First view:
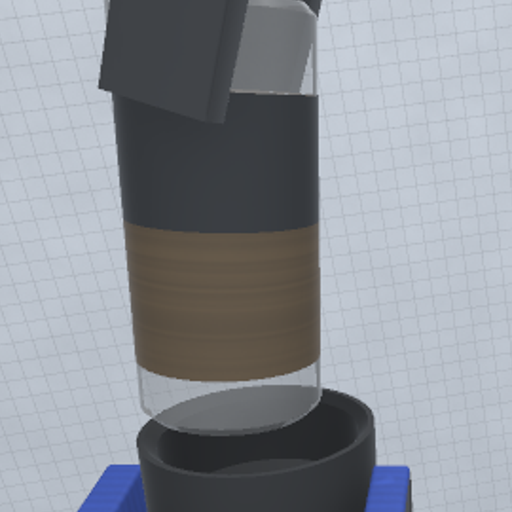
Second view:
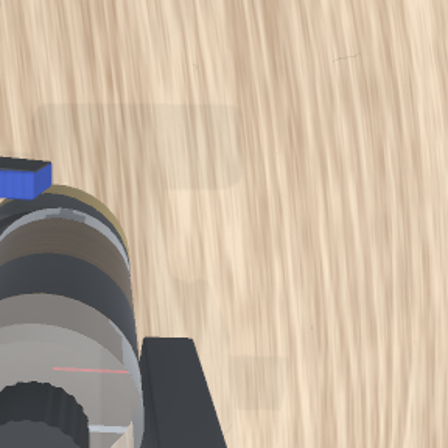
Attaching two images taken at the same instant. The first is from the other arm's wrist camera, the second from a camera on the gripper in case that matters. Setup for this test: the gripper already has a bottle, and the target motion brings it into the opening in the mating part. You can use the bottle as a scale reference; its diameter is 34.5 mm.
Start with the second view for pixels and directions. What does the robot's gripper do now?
Swing the bottle's tail end 2° left and 2° closer to the camera, pivoting on its leading end. Shift the bottle 2.8 mm left and 6.9 mm farther from the camera. Then guide it straight in.
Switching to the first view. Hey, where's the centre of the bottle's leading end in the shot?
(233, 406)
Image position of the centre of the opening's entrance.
(259, 425)
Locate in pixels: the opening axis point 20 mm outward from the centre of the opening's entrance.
(249, 327)
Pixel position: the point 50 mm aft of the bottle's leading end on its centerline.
(220, 145)
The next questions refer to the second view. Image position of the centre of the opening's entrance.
(41, 294)
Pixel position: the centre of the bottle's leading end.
(58, 274)
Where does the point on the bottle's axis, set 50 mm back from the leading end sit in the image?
(44, 362)
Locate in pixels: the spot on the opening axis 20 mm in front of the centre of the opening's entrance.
(32, 321)
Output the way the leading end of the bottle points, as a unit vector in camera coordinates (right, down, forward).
[0.05, -0.28, 0.96]
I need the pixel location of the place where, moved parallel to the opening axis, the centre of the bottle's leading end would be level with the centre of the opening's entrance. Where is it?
(59, 271)
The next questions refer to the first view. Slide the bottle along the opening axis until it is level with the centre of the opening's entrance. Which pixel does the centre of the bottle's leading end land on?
(234, 416)
